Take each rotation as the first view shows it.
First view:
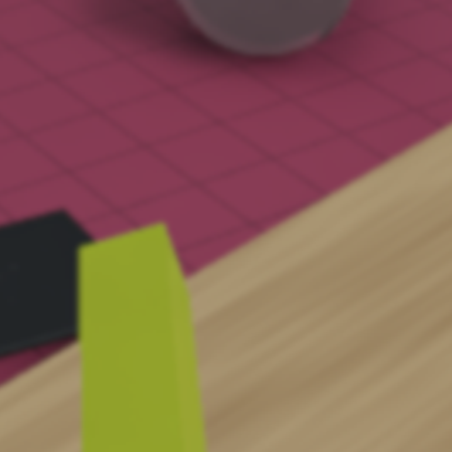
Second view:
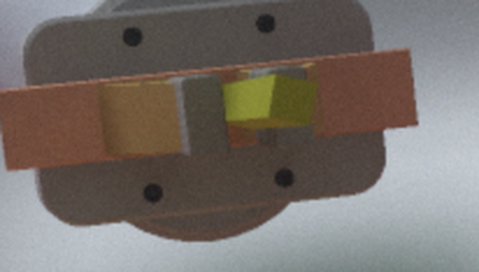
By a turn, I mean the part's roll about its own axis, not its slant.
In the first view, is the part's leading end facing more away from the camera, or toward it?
Away
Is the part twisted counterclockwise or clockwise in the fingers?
Counterclockwise
